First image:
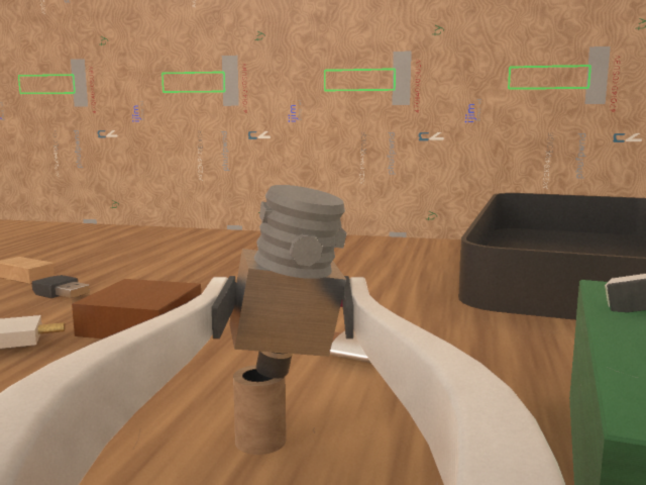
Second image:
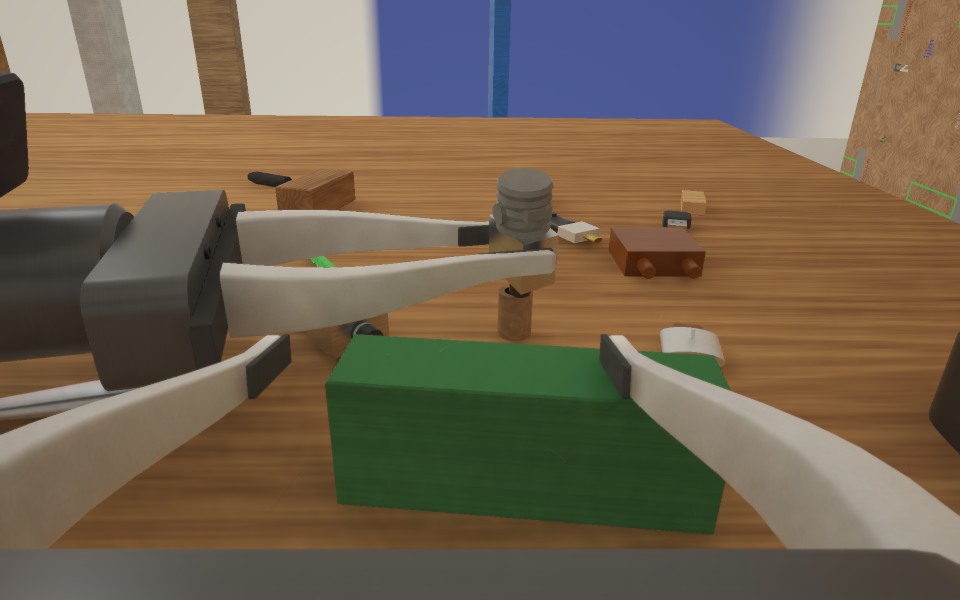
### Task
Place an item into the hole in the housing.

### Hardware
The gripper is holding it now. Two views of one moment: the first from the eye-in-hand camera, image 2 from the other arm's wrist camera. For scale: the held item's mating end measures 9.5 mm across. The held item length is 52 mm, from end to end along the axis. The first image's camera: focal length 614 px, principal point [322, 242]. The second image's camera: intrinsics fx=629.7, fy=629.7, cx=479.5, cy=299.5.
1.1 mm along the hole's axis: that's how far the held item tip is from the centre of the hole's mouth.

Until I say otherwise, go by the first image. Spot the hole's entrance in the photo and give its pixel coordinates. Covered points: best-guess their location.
[259, 374]
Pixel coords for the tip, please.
[272, 370]
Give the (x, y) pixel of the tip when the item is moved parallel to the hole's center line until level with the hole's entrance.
[272, 373]
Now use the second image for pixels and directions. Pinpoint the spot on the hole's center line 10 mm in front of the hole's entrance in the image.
[516, 269]
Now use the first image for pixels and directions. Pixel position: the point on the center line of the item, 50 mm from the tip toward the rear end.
[305, 200]
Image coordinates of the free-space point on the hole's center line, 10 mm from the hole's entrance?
[258, 341]
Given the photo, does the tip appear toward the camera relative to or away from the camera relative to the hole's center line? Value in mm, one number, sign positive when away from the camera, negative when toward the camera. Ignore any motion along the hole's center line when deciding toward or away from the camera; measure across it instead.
+0.5
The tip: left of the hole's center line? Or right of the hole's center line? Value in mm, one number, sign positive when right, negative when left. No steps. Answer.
+3.7
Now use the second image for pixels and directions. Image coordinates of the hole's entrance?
[515, 290]
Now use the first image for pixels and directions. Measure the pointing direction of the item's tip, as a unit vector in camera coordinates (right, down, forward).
[-0.20, 0.94, 0.26]
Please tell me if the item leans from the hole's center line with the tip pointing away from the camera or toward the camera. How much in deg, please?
away, 5.2°
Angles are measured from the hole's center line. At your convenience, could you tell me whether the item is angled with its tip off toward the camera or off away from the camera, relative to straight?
Away
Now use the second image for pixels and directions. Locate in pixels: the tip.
[520, 291]
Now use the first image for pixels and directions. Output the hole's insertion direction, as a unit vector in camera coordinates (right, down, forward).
[0.00, 0.98, 0.20]
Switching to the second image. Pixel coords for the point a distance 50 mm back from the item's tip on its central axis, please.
[524, 183]
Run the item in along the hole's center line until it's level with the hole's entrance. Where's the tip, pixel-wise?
[520, 294]
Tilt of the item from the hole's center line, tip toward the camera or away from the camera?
away
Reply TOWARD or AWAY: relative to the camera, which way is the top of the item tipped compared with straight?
TOWARD
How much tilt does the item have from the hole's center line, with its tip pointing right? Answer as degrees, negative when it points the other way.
+0.1
